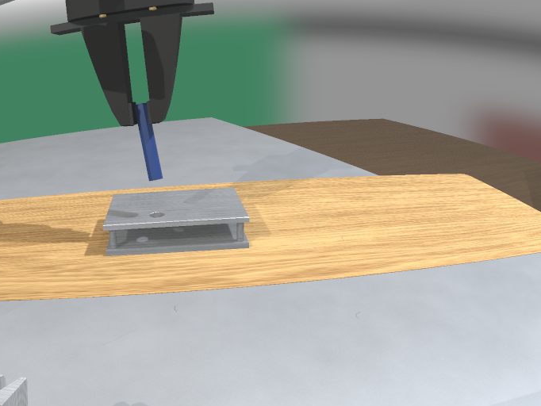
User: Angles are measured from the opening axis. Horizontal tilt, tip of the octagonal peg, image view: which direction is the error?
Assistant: Right
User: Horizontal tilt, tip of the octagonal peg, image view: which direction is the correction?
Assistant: Left
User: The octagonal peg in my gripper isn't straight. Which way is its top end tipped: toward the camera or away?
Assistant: Away from the camera.
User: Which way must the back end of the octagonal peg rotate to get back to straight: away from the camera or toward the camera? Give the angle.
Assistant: Toward the camera, 18°
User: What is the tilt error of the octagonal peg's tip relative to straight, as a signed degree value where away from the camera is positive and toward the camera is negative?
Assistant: -18°
